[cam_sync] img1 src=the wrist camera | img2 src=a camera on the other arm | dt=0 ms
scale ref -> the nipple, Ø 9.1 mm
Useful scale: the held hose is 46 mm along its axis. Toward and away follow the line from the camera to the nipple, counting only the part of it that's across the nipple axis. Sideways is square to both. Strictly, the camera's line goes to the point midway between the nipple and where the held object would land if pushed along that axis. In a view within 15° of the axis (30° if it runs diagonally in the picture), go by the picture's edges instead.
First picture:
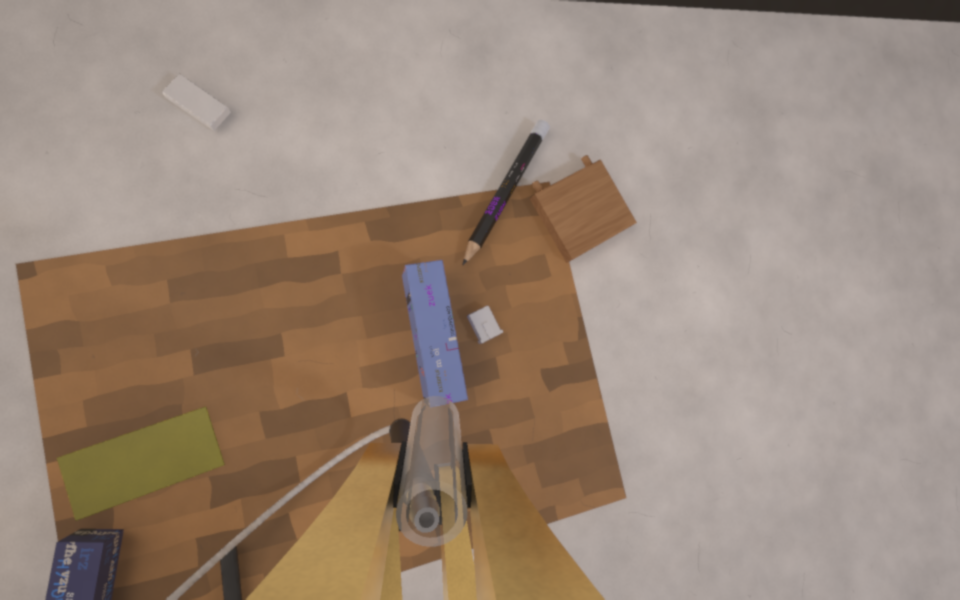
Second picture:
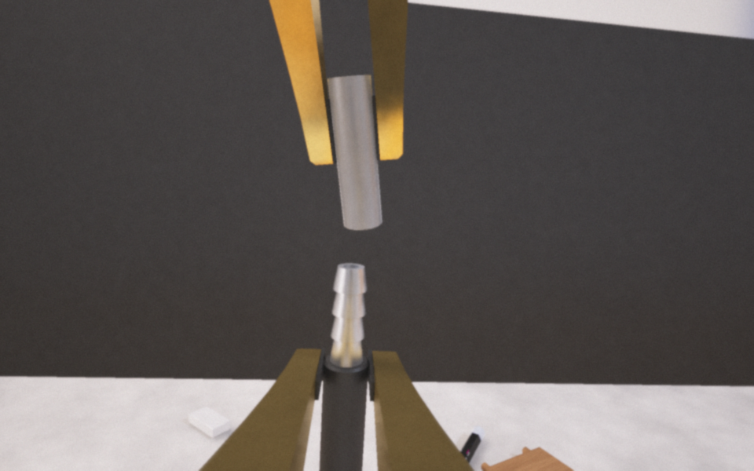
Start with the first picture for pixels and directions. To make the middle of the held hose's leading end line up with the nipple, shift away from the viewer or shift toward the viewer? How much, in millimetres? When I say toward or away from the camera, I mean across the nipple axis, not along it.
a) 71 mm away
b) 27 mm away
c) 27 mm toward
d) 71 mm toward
b
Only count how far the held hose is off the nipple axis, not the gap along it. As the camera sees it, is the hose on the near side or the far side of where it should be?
the near side
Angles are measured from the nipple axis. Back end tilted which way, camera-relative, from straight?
Away from the camera.
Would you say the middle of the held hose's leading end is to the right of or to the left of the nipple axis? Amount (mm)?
13 mm right
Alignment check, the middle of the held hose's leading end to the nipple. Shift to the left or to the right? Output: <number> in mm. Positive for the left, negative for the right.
13
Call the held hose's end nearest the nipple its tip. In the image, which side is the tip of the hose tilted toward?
Right
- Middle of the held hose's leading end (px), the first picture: (435, 418)
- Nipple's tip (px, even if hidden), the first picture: (426, 519)
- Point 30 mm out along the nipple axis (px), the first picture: (440, 569)
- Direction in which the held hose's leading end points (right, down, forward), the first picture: [-0.08, -0.14, 0.99]
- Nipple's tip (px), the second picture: (351, 266)
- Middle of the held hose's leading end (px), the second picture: (363, 223)
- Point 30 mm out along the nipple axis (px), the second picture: (357, 151)
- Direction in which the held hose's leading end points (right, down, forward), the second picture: [0.08, 0.94, 0.34]
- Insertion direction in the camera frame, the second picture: [-0.06, 0.99, 0.15]
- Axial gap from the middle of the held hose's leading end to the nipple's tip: 8 mm
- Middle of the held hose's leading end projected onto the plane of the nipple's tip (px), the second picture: (361, 246)
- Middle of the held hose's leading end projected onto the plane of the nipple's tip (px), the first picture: (432, 413)
